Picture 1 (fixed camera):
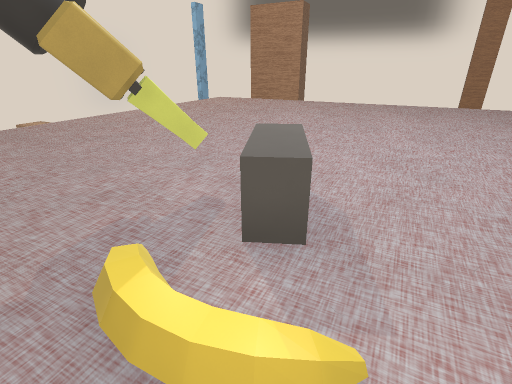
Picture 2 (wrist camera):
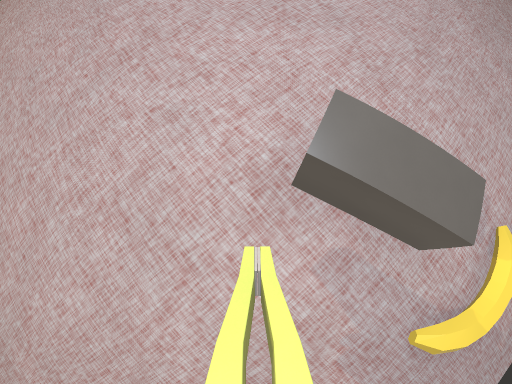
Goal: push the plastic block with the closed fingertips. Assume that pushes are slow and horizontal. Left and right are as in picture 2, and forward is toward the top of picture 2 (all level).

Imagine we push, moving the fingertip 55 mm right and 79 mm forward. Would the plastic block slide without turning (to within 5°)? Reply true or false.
false

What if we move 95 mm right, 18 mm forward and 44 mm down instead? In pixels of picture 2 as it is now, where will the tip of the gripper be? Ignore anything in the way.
[384, 229]

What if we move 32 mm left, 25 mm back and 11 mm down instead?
[202, 302]

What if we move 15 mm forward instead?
[257, 232]
